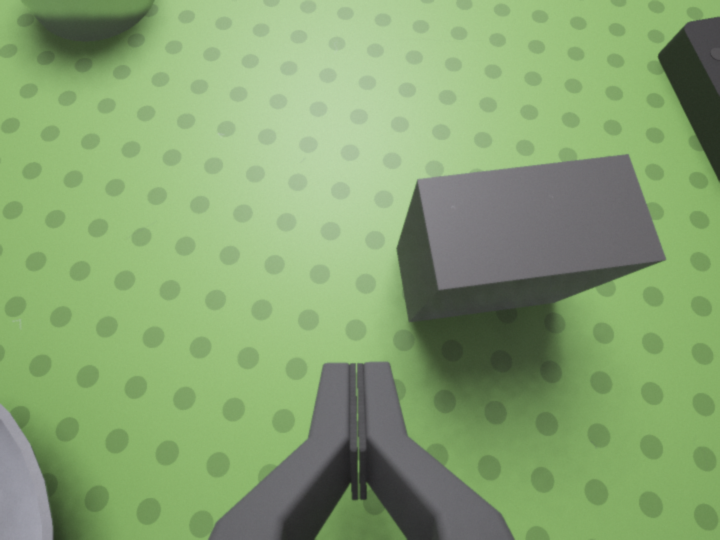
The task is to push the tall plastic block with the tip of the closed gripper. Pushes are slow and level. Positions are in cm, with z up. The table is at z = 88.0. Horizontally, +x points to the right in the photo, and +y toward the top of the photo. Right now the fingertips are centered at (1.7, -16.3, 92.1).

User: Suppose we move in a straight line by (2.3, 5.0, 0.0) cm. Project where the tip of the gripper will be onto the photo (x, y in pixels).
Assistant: (424, 231)

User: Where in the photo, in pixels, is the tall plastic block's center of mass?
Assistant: (499, 252)

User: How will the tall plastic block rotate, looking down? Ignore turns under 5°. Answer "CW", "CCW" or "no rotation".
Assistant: CW

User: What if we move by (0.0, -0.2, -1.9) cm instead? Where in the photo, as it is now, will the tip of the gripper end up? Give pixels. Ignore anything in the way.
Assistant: (356, 390)

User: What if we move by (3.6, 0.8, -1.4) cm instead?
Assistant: (462, 359)

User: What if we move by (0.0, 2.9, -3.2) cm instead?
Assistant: (356, 308)
